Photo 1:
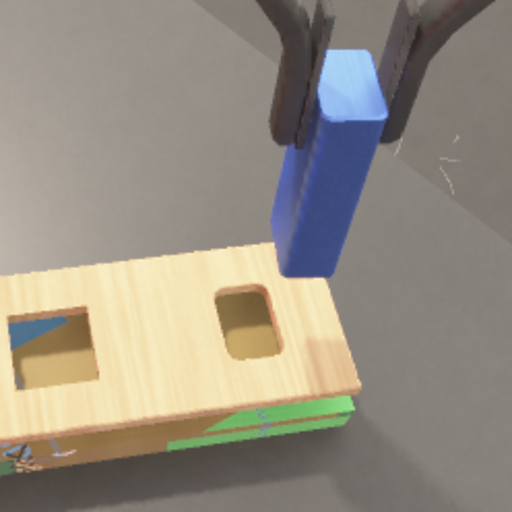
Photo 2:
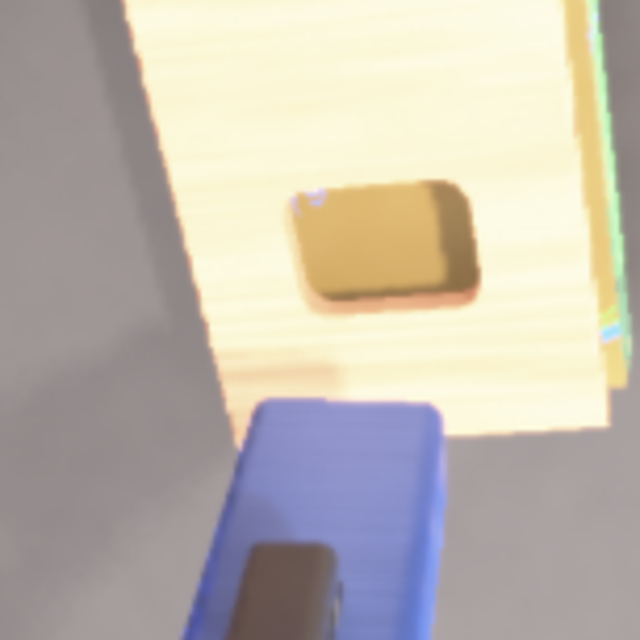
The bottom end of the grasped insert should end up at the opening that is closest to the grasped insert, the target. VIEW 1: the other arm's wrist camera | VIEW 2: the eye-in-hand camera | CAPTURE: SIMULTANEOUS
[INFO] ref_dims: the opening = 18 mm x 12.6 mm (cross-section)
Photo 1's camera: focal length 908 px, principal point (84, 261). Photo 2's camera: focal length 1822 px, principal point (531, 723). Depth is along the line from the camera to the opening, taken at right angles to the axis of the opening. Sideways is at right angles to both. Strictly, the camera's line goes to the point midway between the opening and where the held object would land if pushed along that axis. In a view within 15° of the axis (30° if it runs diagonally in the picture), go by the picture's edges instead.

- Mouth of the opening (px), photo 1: (248, 320)
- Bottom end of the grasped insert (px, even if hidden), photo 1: (301, 246)
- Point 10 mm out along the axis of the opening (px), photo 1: (256, 299)
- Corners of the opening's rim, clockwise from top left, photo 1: (211, 289), (265, 282), (286, 354), (230, 361)
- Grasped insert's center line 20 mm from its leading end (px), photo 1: (320, 177)
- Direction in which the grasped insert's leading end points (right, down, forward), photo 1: [0.02, 0.59, 0.81]
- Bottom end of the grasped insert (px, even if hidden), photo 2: (350, 454)
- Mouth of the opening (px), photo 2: (382, 250)
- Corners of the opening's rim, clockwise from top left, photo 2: (275, 193), (465, 177), (485, 306), (303, 319)
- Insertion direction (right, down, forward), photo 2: [0.11, -0.61, 0.78]
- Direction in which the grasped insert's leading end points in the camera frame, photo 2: [0.02, -0.59, 0.81]
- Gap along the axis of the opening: 27.9 mm
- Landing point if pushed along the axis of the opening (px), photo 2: (405, 309)
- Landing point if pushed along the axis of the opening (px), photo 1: (273, 312)
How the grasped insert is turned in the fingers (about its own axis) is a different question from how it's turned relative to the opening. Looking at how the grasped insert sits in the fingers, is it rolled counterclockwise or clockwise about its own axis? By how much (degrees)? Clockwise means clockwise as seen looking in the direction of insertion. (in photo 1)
0.0°
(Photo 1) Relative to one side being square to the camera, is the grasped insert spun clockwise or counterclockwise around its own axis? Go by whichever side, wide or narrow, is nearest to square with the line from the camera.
Counterclockwise
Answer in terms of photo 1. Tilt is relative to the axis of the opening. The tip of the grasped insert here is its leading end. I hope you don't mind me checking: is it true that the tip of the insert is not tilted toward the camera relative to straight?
No
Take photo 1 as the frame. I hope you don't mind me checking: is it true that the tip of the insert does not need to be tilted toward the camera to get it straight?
Yes
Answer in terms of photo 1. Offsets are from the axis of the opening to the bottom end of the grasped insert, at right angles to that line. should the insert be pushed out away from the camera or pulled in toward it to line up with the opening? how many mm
pulled in toward the camera, 4.3 mm
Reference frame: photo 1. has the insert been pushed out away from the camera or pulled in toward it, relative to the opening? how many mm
pushed out away from the camera, 4.3 mm
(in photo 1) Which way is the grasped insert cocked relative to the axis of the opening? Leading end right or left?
Right
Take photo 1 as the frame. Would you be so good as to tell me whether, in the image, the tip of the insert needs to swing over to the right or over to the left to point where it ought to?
It needs to swing 4.3° over to the left.
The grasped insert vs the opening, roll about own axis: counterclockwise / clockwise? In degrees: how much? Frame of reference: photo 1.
8.5° clockwise
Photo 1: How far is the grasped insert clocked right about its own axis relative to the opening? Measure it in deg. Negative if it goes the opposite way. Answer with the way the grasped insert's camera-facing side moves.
-8.5
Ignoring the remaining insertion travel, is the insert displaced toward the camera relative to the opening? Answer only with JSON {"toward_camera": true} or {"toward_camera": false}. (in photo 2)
{"toward_camera": false}
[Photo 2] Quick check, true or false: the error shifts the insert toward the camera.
False
